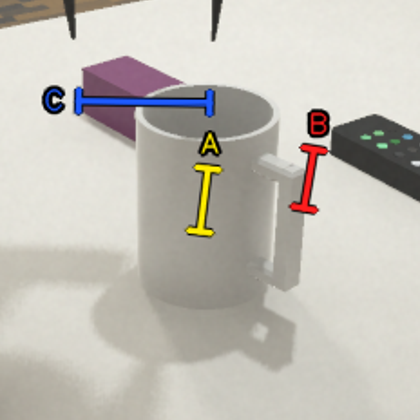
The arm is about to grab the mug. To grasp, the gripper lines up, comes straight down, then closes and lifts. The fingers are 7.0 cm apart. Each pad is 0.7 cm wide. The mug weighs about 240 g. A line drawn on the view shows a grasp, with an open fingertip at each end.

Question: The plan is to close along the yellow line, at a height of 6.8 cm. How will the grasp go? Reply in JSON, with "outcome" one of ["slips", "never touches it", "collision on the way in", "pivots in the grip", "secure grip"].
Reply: {"outcome": "secure grip"}
